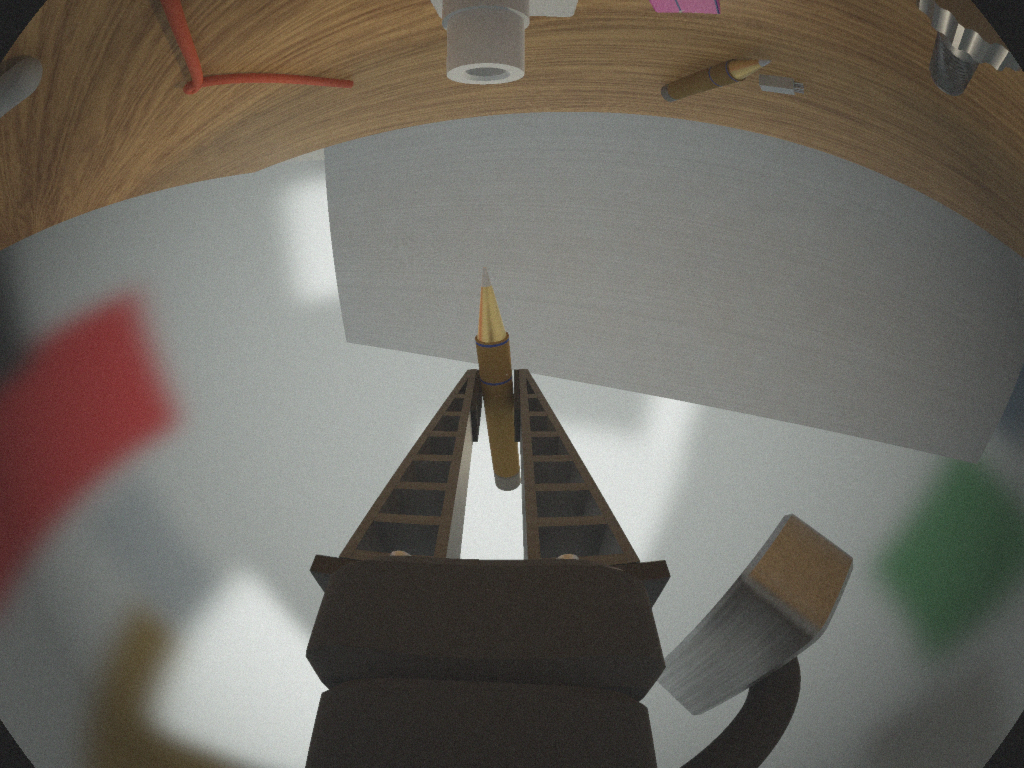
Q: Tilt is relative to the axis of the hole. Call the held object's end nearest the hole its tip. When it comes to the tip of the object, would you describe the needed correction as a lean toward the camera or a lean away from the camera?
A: Away
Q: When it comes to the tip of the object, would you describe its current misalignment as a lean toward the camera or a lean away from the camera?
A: Toward
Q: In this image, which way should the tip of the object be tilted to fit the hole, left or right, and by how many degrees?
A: Right, 5 degrees
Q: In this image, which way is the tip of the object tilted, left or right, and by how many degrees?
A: Left, 5 degrees
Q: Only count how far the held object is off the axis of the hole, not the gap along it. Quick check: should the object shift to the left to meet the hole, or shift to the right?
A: It should shift to the right.
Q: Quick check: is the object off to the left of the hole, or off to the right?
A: It's off to the left.
